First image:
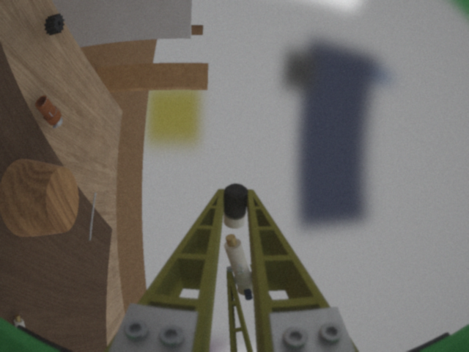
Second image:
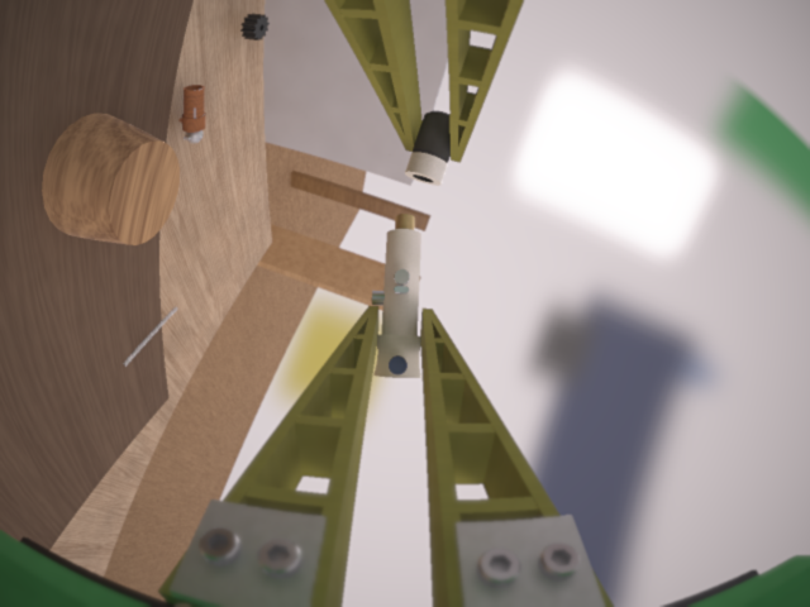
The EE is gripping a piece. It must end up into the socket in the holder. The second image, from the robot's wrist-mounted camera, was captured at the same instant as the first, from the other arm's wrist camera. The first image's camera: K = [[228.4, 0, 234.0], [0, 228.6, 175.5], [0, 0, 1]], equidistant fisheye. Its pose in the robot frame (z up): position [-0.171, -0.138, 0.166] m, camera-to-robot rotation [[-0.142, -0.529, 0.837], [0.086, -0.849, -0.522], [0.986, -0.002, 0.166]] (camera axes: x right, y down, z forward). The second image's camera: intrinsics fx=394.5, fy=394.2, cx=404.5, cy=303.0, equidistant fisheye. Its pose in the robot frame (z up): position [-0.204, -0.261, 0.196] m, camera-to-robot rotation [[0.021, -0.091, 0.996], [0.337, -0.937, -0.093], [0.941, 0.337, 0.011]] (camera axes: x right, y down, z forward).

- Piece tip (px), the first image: (230, 236)
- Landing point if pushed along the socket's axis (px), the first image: (231, 220)

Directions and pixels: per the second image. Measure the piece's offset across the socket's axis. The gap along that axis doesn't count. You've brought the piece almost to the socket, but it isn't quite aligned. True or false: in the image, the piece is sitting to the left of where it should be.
True
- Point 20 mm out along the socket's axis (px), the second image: (405, 233)
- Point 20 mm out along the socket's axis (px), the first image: (232, 243)

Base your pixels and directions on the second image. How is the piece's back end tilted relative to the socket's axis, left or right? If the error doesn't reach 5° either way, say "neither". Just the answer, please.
Right

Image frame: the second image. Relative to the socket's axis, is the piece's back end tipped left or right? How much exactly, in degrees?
14° right
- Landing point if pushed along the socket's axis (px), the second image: (417, 177)
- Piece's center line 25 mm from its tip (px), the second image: (401, 289)
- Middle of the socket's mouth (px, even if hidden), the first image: (234, 221)
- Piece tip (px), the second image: (405, 216)
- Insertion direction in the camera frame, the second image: [0.30, -0.95, -0.09]
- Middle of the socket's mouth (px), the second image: (423, 178)
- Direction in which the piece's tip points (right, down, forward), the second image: [0.05, -0.99, 0.11]

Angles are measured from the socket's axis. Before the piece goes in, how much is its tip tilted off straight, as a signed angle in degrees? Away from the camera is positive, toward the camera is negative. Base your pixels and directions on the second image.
+13°

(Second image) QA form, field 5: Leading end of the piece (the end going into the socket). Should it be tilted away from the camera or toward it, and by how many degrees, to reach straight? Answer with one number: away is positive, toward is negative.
-13°
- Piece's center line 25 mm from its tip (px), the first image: (238, 263)

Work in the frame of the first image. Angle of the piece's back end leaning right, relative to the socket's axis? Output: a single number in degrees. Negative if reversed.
17

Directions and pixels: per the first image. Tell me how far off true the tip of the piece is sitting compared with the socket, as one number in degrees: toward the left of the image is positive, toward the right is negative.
17°
